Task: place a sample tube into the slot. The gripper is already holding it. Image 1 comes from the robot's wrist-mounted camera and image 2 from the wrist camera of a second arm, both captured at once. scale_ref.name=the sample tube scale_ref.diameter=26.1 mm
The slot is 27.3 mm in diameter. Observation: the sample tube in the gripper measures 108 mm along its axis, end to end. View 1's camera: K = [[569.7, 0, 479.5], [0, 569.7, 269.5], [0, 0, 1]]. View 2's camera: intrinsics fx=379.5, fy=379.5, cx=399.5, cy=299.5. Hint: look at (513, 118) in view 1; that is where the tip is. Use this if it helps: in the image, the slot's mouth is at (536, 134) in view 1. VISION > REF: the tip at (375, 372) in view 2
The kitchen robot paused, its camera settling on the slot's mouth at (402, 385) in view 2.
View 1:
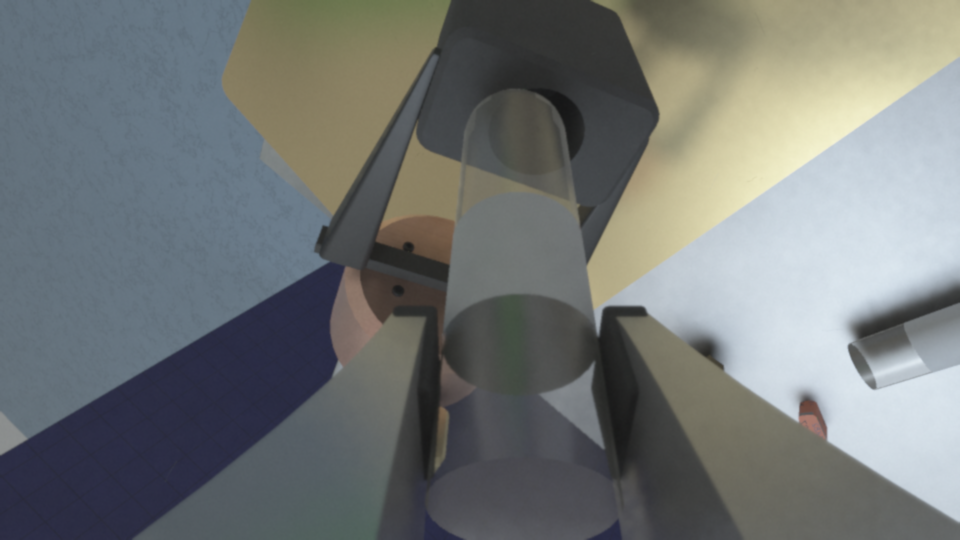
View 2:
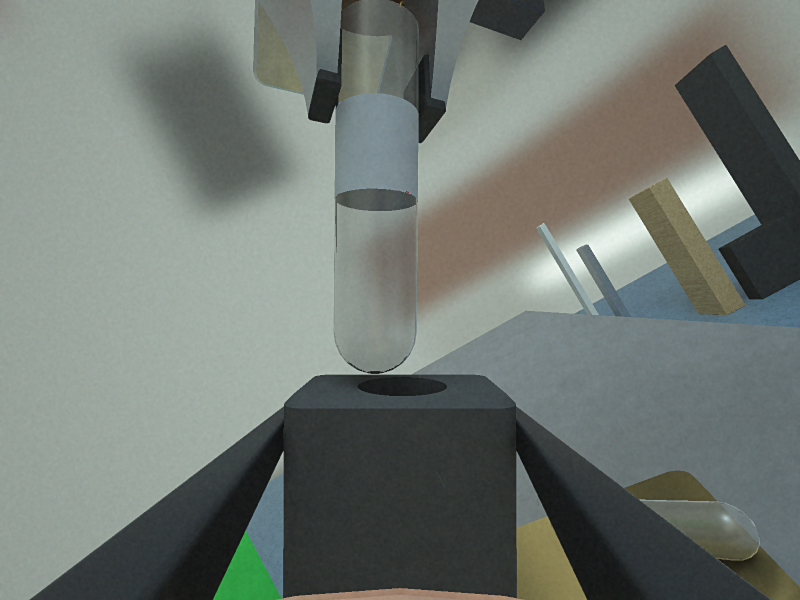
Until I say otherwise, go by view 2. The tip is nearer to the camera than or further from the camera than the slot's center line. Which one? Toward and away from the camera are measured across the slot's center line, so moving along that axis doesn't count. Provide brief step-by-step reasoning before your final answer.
View 2: tip at (375, 372), slot at (402, 385)
View 1: tip at (513, 118), slot at (536, 134)
Let g be the gap along the axis, d the offset away from view 2's camera, and s the offset to the right in view 2
s ≈ -8.4 mm
In view 2 it looks 4.0 mm out along the axis: 0.98 g + 0.21 d + 0.01 s = 4.0
In view 1 it looks -4.8 mm out along the axis: 0.48 g - 0.78 d + 0.4 s = -4.8
Solving: g = 3.3 mm, d = 3.9 mm
Final answer: further
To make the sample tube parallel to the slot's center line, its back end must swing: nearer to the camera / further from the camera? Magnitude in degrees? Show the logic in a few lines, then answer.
If it were straight, the sample tube would be seen about 80° from end-on
It's seen about 80° from end-on
Its back end leans 80 - 80 = 0°
Final answer: 0 deg
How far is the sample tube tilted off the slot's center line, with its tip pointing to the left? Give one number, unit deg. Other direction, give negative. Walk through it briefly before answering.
Tip at (375, 372)
50 mm back along its center line: (376, 214)
If it were straight, that would be at (375, 214)
The difference has a component of 1.2 px to the right
At about 3.16 px/mm, that's 1.2 / 3.16 = 0.4 mm
Its back end leans asin(0.4 / 50) = 0° that way
Final answer: 0
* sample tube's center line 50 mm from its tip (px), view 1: (516, 232)
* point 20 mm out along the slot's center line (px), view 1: (539, 172)
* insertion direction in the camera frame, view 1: [0.04, -0.67, 0.74]
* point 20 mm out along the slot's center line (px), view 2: (402, 320)
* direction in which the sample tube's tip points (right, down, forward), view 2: [-0.01, 1.00, -0.01]
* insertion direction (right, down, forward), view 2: [0.00, 1.00, -0.01]
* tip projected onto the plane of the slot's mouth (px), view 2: (375, 383)
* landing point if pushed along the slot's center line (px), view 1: (513, 112)
